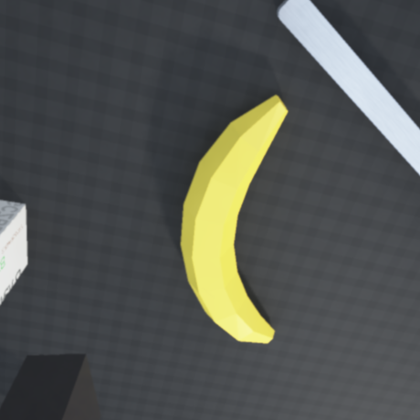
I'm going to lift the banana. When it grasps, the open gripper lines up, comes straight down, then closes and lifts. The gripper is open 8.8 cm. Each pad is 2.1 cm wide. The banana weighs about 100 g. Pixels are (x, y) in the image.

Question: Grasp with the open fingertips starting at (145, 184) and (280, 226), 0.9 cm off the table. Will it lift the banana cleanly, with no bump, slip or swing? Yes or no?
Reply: Yes
